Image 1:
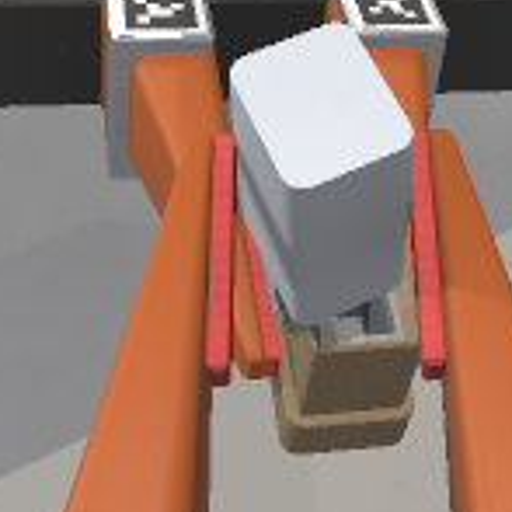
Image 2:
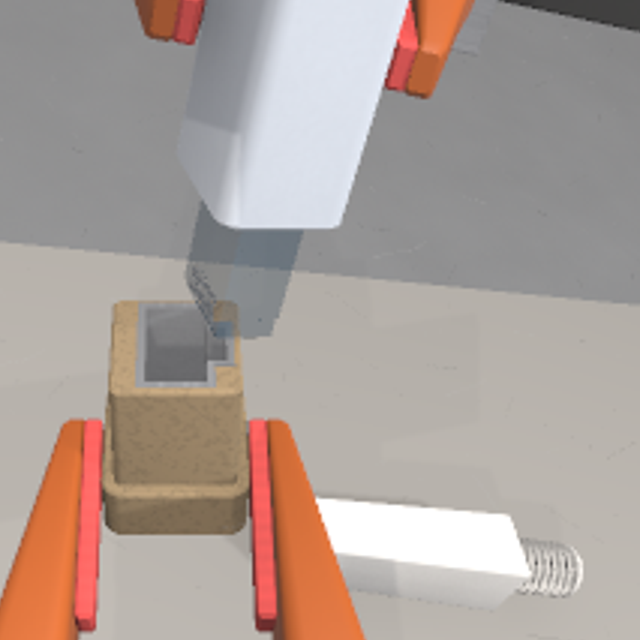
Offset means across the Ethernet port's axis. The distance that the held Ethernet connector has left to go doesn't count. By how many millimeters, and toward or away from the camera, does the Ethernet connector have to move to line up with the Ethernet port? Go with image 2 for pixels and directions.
2.8 mm toward the camera.

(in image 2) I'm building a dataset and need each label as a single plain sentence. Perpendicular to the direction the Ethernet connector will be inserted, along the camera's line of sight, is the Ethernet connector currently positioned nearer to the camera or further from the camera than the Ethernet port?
It is positioned further from the camera.

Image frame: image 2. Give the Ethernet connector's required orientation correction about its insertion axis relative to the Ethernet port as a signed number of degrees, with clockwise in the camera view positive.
16°

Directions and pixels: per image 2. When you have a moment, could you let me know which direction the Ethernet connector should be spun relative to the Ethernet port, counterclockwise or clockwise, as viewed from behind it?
Clockwise

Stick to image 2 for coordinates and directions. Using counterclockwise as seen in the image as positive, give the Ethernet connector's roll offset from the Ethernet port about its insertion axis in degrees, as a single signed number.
16

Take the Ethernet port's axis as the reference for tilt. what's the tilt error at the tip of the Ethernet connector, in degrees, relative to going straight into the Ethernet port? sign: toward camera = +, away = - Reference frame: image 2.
+8°

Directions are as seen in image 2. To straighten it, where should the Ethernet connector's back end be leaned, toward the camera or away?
It should be leaned toward the camera.

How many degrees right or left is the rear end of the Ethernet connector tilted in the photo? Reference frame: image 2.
10° right.

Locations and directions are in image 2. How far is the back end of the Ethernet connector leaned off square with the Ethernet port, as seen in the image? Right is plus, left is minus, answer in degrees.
10°

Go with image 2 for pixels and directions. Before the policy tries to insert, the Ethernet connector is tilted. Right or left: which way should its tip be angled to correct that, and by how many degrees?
Right, 10 degrees

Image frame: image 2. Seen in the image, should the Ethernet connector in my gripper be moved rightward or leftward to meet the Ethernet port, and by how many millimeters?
Leftward, 5.6 mm

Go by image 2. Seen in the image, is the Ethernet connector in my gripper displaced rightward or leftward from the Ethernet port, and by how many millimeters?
Rightward, 5.6 mm

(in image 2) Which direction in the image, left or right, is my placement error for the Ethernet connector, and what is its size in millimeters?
Right, 5.6 mm
